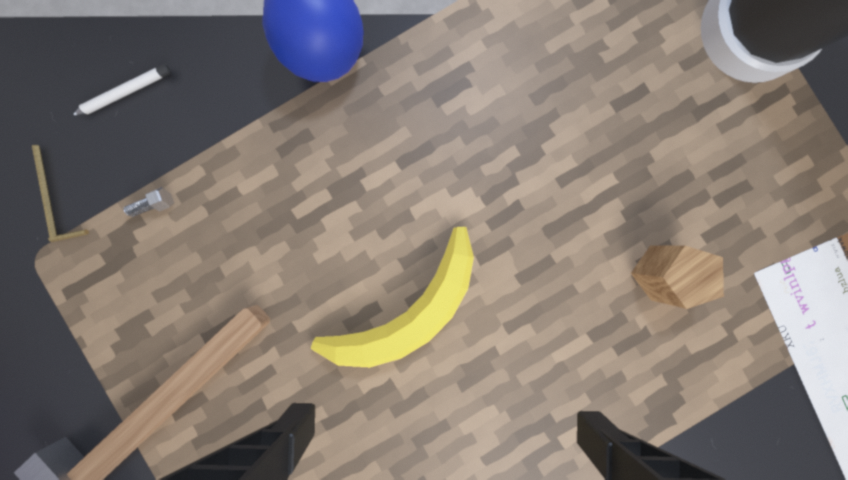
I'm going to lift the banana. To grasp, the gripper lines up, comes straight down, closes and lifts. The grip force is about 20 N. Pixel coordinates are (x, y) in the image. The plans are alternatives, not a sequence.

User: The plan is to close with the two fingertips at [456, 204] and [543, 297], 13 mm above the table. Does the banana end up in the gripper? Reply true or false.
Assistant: false

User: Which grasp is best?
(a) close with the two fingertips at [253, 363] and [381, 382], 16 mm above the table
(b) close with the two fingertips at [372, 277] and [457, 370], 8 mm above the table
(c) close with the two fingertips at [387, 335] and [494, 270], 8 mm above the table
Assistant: (b)

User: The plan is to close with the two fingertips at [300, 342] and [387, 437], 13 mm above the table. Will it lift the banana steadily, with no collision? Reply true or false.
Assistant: false

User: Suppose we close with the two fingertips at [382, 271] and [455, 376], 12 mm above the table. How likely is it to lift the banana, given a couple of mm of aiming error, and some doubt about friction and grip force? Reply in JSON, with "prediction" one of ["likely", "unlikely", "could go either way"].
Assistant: {"prediction": "could go either way"}
